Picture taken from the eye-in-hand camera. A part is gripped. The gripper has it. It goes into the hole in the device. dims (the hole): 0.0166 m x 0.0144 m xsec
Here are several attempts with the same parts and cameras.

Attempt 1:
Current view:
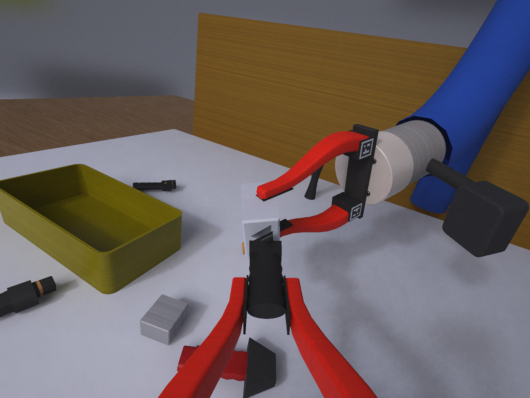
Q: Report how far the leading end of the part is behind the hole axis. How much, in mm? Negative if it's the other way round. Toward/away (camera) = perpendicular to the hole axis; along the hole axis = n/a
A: 1.7
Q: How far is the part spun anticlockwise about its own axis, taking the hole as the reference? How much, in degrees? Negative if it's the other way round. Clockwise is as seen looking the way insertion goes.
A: -4.1
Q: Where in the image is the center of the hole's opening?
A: (264, 235)
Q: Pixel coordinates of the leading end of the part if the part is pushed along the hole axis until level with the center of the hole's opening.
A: (264, 237)
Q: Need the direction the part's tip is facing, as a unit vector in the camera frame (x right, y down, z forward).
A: [-0.01, -0.36, 0.93]

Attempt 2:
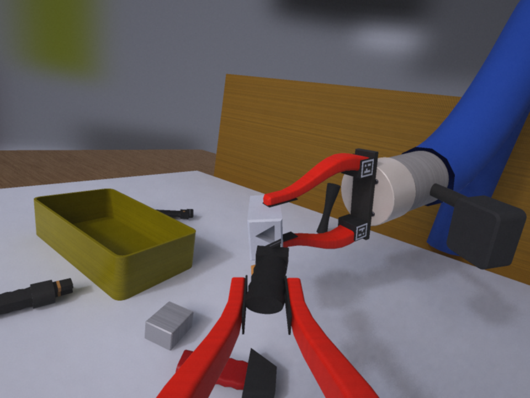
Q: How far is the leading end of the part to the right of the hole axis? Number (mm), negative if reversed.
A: 3.3
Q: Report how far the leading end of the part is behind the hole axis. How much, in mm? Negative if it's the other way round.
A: 1.7
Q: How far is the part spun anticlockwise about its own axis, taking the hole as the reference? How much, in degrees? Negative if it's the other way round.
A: -3.7
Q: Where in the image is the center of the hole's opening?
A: (268, 235)
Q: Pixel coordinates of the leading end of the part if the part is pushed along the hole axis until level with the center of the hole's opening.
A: (272, 237)
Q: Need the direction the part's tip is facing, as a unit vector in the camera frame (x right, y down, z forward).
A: [0.10, -0.23, 0.97]

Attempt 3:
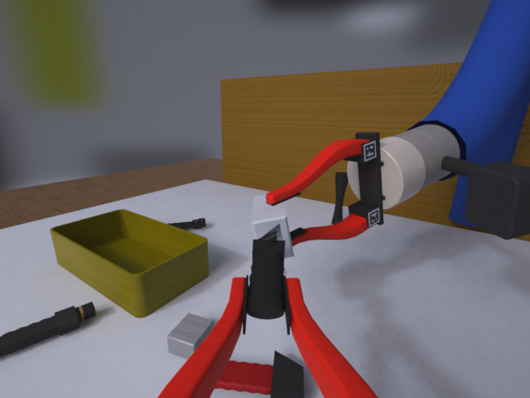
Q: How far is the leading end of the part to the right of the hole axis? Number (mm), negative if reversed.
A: -4.1
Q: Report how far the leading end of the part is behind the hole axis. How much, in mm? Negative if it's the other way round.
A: -2.2
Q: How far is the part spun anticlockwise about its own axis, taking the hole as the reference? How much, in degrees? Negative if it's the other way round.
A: -12.4
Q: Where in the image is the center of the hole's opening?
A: (274, 234)
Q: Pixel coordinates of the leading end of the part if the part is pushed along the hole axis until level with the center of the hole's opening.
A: (268, 232)
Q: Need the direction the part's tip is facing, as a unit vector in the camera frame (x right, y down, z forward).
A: [0.05, -0.38, 0.93]

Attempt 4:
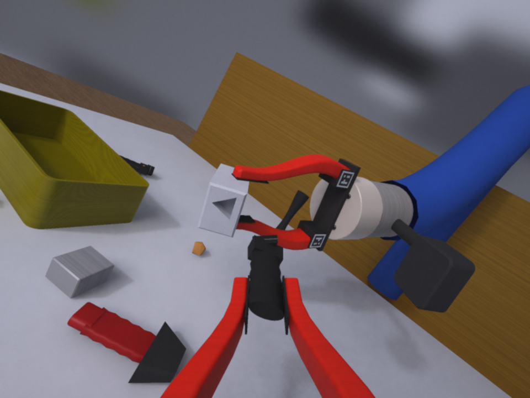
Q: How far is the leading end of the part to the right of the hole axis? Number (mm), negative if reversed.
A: 28.4
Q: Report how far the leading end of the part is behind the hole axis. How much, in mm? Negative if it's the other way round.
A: 19.2
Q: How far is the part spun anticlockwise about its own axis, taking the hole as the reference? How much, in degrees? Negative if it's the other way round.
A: -8.5
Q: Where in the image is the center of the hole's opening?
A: (226, 206)
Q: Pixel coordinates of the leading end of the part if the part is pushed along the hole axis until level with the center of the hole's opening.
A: (265, 237)
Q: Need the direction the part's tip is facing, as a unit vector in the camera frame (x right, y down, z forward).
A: [-0.01, -0.36, 0.93]

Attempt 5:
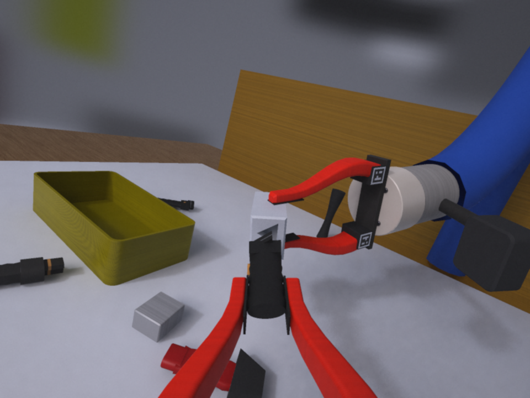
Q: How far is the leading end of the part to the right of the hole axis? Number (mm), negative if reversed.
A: -3.5
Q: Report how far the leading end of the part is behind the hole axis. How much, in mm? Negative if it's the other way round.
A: 0.9
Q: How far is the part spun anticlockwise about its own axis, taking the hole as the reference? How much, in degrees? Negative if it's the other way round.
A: 5.1
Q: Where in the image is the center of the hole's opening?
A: (270, 234)
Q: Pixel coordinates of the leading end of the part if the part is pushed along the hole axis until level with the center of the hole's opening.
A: (265, 234)
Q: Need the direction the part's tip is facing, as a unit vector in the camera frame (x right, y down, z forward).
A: [-0.01, -0.36, 0.93]

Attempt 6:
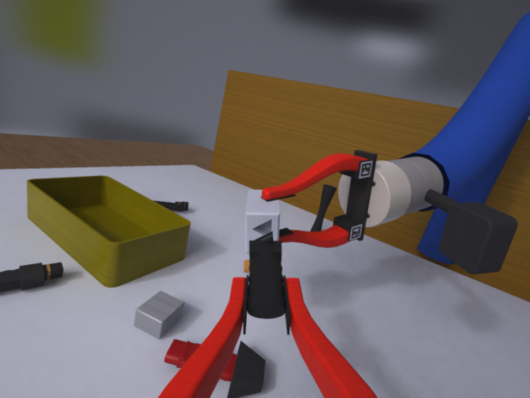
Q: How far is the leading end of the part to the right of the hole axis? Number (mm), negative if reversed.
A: 0.0
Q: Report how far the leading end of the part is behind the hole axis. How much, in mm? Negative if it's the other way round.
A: 0.0
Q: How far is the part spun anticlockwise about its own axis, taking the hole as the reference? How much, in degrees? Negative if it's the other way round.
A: 0.0
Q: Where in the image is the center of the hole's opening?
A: (264, 229)
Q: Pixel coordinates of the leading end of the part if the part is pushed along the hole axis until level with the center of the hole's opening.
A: (264, 229)
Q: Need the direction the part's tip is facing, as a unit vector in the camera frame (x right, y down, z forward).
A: [-0.01, -0.36, 0.93]

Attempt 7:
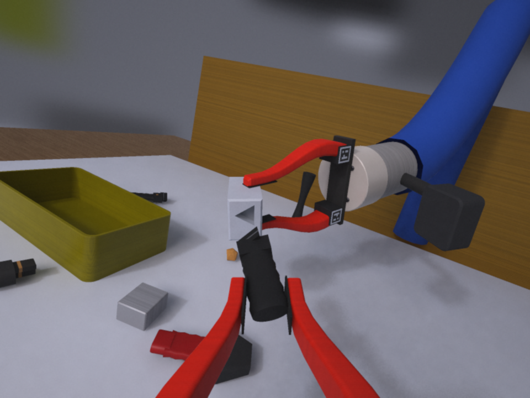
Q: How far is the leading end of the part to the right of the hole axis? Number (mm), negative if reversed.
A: 1.5
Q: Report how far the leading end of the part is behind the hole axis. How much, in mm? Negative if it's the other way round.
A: 5.2
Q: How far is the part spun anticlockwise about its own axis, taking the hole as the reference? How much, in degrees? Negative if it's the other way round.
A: 9.5
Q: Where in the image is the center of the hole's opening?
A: (247, 215)
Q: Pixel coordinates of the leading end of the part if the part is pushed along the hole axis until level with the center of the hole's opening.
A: (250, 221)
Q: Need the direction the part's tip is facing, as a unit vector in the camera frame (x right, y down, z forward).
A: [-0.19, -0.43, 0.88]

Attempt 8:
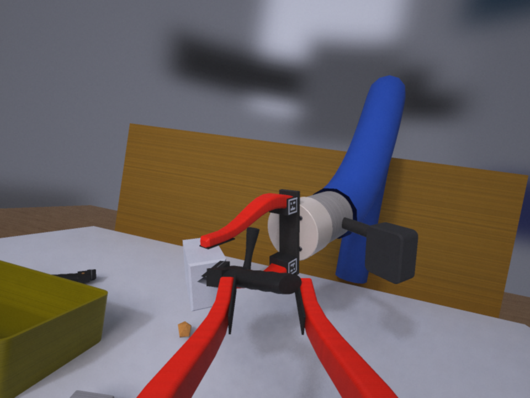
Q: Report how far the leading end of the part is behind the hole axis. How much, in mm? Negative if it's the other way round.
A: -7.7
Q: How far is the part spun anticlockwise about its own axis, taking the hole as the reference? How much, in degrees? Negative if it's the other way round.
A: -10.4
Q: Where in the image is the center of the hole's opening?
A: (211, 279)
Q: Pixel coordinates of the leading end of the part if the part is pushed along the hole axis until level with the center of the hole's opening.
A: (210, 268)
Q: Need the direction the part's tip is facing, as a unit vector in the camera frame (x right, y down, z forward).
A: [-0.72, 0.12, 0.68]
